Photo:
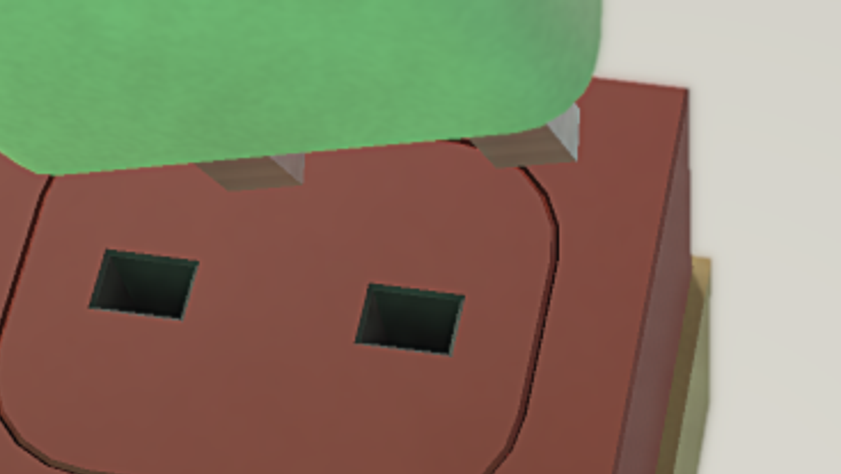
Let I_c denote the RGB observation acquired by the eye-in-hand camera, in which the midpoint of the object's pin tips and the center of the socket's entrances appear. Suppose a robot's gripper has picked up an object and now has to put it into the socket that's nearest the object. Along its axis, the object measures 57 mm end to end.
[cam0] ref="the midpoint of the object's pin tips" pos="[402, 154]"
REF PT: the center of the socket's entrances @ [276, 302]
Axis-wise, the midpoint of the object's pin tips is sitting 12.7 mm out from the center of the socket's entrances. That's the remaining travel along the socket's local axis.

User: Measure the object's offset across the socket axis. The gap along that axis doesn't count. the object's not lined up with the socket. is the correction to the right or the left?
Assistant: to the left
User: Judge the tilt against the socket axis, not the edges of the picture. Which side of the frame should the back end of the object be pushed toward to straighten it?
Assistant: Right
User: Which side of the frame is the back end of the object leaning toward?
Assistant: Left
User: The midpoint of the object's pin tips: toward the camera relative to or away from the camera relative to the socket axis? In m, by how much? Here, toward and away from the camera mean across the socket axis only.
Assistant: Away, 0.0012 m
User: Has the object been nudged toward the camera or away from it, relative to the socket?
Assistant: Away from it
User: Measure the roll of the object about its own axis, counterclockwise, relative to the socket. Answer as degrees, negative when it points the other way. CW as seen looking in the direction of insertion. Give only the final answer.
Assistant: 5
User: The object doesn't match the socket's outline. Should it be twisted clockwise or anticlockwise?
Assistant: clockwise
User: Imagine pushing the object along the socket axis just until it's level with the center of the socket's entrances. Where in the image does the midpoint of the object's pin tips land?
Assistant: [424, 246]
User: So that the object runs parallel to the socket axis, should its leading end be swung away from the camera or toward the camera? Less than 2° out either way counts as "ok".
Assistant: Toward
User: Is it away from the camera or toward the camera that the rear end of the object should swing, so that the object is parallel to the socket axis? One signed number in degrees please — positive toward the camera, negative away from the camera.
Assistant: -5
